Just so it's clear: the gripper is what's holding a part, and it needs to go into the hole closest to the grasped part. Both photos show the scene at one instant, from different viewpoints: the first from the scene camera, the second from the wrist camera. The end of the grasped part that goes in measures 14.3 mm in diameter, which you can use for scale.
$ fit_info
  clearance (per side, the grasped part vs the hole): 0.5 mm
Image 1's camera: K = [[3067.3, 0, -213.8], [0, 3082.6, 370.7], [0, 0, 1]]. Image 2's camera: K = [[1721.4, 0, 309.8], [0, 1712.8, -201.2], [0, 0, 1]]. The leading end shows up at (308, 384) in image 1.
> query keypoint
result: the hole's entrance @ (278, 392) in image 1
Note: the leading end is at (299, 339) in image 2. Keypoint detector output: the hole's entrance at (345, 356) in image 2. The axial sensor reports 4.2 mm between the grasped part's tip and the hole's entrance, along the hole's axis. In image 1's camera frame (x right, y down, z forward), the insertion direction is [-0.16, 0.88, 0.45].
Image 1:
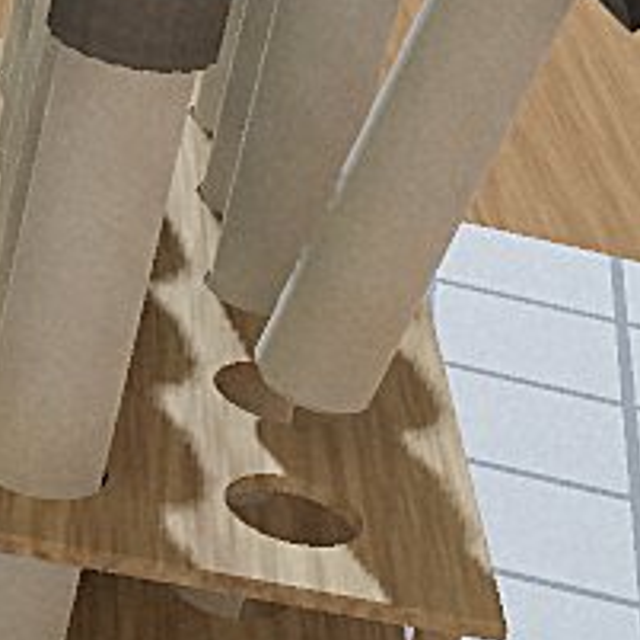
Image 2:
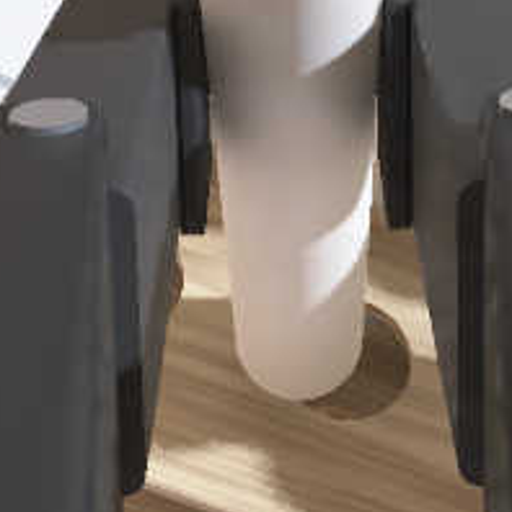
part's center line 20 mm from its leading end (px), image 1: (381, 236)
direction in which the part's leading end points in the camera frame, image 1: [-0.33, 0.82, 0.47]
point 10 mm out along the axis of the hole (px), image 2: (353, 311)
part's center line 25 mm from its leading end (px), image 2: (297, 251)
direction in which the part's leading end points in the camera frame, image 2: [0.00, 0.61, 0.79]
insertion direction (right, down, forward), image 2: [-0.08, 0.73, 0.68]
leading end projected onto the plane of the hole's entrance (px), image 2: (296, 358)
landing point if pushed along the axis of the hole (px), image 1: (299, 416)
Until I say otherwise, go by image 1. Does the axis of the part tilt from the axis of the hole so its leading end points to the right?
no
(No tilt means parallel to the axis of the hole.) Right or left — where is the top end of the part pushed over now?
It is pushed over to the right.
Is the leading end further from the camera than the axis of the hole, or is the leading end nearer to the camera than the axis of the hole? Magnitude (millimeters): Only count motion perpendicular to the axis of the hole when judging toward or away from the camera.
nearer, 4.7 mm
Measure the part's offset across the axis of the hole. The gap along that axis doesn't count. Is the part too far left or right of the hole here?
right
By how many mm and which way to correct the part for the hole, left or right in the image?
3.1 mm left
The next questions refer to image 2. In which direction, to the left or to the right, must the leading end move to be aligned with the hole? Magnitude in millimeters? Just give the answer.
right, 5.5 mm
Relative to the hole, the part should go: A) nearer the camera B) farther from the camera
B
